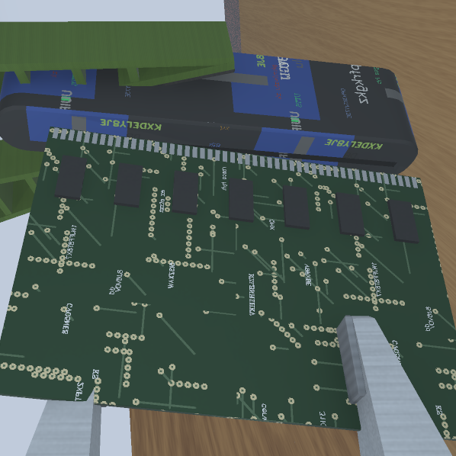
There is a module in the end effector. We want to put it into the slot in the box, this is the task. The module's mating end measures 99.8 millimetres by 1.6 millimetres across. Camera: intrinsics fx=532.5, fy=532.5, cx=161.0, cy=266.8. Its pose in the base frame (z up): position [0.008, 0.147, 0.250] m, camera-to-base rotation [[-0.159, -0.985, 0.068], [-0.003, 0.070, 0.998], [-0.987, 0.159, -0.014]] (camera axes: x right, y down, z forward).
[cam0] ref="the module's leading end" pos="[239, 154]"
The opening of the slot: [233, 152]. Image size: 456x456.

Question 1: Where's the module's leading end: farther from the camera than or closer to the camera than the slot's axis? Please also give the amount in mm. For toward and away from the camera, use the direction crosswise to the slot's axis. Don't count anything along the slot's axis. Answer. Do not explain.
11 mm closer

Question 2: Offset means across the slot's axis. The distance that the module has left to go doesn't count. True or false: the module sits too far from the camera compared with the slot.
False

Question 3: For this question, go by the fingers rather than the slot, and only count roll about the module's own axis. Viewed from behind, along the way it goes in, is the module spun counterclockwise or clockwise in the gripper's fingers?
clockwise

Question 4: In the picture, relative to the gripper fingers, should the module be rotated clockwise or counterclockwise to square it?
It should be rotated counterclockwise.

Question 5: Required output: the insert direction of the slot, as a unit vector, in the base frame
[0.90, 0.42, -0.14]

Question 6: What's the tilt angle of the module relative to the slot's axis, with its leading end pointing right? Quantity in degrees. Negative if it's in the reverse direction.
3

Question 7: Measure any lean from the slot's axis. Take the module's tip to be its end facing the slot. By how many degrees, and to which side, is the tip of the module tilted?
3° to the right

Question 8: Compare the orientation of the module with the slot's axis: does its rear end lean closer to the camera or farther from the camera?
closer

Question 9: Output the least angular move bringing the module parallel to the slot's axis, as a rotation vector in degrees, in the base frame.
[1, -3, -2]

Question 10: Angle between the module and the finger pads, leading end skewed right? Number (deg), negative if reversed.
4

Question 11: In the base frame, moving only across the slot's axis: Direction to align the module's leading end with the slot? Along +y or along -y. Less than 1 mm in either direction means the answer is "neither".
+y

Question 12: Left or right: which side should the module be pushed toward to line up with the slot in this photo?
left

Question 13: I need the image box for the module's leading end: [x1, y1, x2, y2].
[60, 127, 411, 179]

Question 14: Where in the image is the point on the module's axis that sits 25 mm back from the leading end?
[240, 232]

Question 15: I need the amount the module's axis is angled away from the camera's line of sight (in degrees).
48

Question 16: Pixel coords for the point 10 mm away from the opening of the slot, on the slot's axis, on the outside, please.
[236, 179]

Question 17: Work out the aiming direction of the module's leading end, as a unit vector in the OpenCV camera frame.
[0.06, -0.86, 0.51]

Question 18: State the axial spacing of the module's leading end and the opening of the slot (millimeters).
10

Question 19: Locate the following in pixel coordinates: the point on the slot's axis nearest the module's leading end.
[236, 179]

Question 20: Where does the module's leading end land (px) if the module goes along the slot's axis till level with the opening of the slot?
[236, 126]

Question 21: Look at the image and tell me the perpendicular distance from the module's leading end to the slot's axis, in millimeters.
11
